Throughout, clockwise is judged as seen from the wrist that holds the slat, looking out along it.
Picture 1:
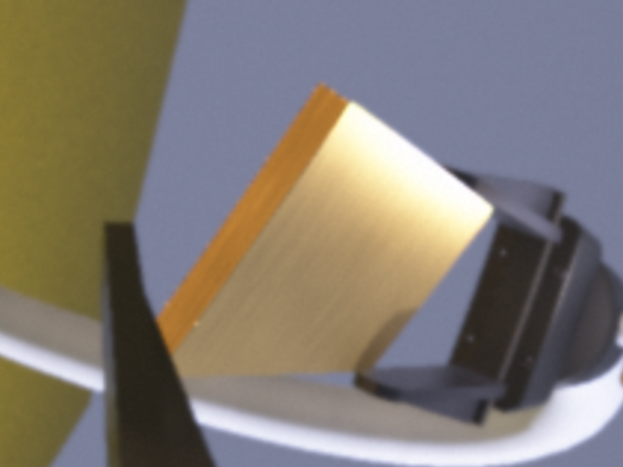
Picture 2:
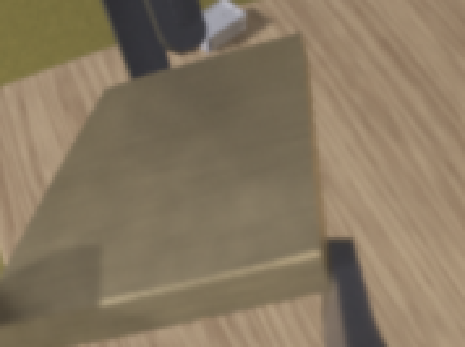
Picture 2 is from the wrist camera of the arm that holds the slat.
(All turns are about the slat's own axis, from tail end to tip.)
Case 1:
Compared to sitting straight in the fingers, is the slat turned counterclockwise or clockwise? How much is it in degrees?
17.9° counterclockwise

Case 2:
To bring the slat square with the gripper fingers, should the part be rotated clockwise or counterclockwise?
clockwise

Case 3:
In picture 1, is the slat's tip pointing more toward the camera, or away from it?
toward
